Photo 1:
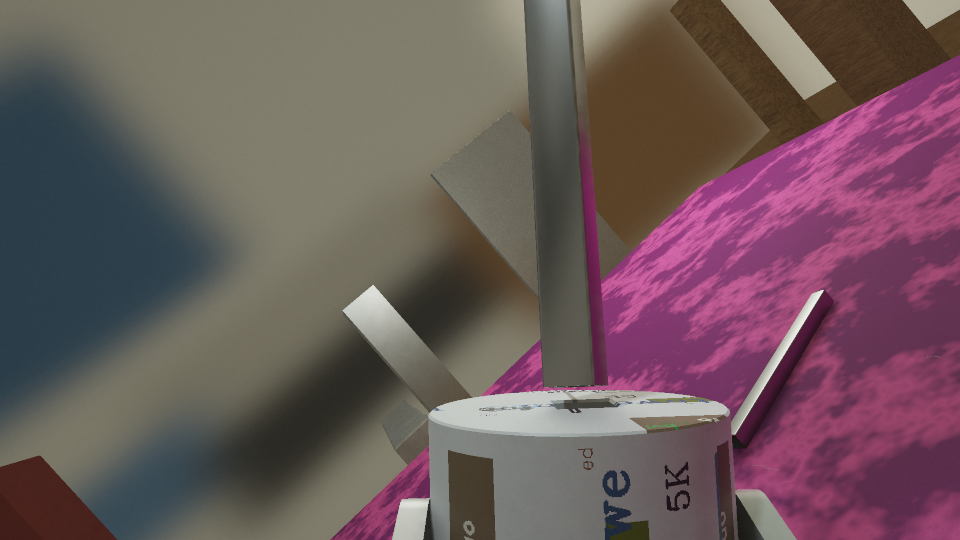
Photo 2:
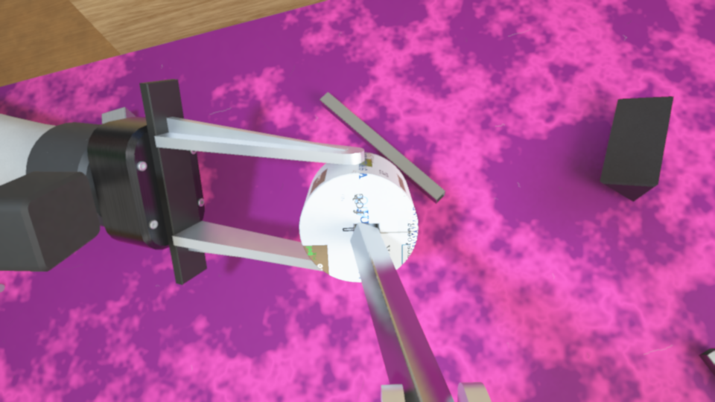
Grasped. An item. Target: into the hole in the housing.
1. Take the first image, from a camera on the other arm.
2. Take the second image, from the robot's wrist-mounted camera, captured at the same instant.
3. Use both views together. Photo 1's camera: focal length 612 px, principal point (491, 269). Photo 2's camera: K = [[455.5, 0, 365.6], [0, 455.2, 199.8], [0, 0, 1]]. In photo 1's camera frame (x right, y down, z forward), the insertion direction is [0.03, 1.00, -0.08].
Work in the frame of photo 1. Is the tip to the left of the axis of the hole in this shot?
yes
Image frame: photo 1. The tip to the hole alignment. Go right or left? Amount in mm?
right, 1.5 mm
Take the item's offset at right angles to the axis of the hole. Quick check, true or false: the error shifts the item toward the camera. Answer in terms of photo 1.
True
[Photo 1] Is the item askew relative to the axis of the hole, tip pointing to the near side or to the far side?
near side
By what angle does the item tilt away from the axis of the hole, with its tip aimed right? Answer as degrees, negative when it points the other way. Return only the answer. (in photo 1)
1.1
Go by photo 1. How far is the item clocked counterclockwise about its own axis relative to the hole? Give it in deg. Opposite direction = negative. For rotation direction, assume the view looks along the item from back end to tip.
-24.6
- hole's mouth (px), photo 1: (585, 403)
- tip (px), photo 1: (576, 386)
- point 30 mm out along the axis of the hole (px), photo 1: (578, 244)
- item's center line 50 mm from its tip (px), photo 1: (560, 136)
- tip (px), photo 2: (364, 235)
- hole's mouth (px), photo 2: (366, 235)
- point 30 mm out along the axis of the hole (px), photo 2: (368, 267)
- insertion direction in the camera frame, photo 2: [-0.01, -0.34, 0.94]
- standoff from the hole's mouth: 3.3 mm
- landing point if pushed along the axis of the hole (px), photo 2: (364, 232)
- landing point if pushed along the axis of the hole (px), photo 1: (577, 404)
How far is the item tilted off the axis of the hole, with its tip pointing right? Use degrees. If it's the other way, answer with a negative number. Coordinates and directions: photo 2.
-7.8
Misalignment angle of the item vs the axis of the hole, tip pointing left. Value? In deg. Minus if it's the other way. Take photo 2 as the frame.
7.8
